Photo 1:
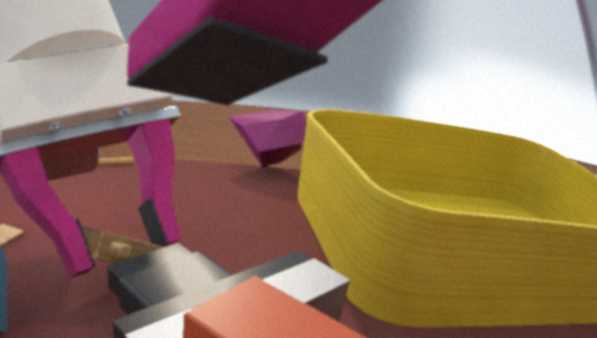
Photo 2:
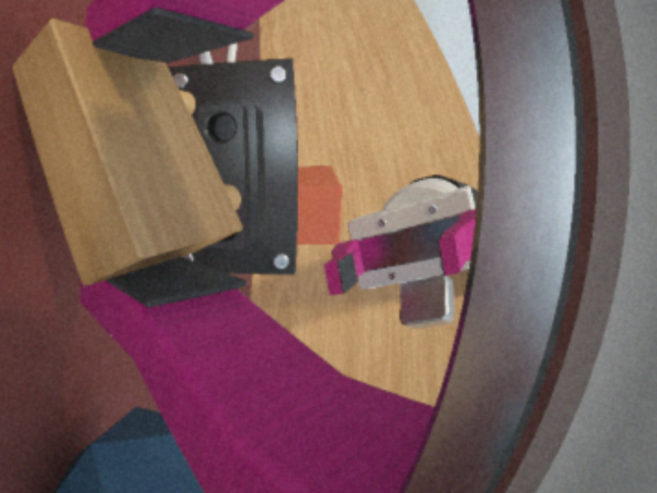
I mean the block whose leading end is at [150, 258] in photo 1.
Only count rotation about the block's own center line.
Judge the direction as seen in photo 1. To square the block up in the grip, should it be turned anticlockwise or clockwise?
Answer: anticlockwise
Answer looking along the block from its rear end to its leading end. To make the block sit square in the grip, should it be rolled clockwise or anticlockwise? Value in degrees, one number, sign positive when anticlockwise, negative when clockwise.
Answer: -30
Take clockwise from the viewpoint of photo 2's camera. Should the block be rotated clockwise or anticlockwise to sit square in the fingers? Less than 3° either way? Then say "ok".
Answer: clockwise
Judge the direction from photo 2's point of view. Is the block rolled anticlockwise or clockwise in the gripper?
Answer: anticlockwise
